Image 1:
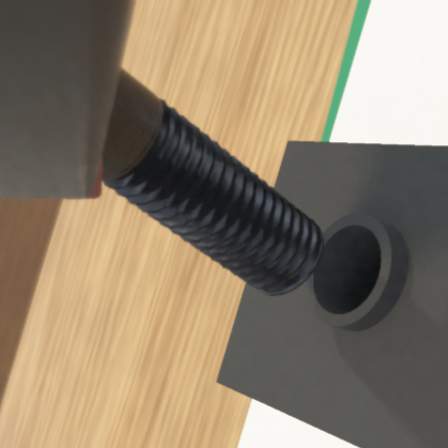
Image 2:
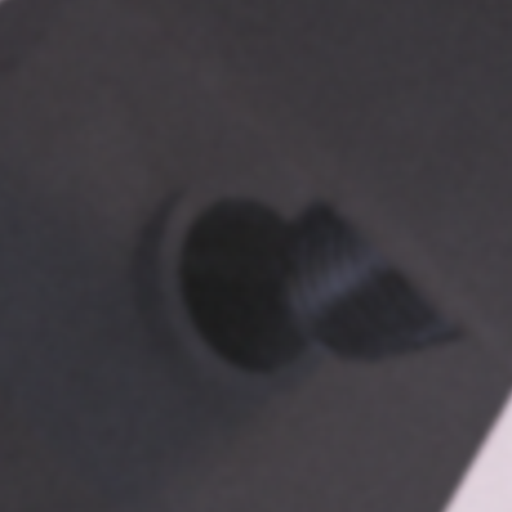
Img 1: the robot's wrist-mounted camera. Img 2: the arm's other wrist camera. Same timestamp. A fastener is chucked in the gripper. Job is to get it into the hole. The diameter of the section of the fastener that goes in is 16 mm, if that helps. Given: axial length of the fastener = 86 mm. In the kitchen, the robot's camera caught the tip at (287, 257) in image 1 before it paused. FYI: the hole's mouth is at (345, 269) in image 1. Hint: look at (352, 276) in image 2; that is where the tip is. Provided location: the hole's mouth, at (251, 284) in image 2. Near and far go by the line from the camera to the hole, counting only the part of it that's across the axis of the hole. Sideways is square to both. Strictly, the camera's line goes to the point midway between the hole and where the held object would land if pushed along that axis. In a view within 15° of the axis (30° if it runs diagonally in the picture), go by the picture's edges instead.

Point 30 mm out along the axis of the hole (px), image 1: (210, 226)
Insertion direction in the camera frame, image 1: [0.87, 0.23, 0.44]
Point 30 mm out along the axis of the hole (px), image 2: (482, 196)
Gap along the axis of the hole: 10.5 mm
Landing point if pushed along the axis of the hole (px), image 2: (277, 303)
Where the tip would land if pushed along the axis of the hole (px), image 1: (331, 271)
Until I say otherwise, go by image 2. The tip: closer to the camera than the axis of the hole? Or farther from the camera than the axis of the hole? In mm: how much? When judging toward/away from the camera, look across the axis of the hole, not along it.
Farther, 2.3 mm
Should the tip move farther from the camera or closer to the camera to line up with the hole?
Closer
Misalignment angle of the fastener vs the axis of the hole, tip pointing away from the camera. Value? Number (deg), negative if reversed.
15
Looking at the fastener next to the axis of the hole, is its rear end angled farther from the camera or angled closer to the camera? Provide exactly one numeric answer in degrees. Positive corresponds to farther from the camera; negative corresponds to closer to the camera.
-15
